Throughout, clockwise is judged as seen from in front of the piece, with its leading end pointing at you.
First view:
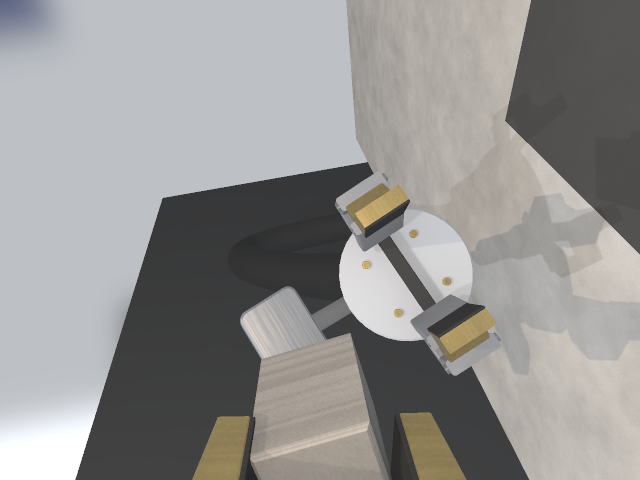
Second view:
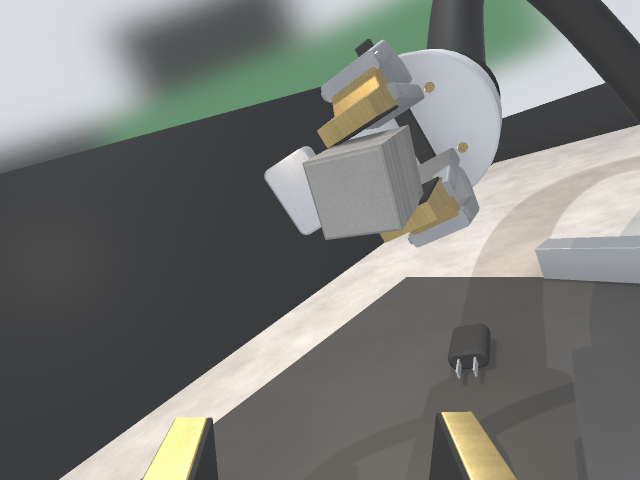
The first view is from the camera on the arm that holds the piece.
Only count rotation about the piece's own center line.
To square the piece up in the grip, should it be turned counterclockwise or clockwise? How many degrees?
Counterclockwise, 17°
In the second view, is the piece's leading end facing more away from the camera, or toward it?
Toward
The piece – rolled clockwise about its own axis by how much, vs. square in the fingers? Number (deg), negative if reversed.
+17
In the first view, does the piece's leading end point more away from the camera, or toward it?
Away
